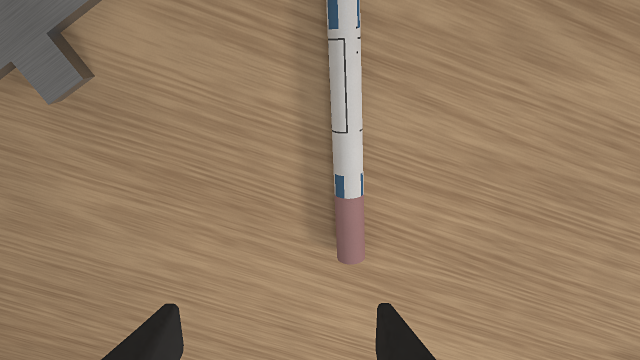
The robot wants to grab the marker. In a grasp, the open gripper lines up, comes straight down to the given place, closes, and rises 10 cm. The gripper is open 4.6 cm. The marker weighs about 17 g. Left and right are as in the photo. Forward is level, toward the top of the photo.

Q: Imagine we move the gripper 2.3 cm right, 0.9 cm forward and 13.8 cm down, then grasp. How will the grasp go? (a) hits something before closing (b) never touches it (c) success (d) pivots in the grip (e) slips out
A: c

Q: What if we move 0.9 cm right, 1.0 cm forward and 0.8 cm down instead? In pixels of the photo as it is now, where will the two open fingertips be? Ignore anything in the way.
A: (223, 272) and (411, 271)
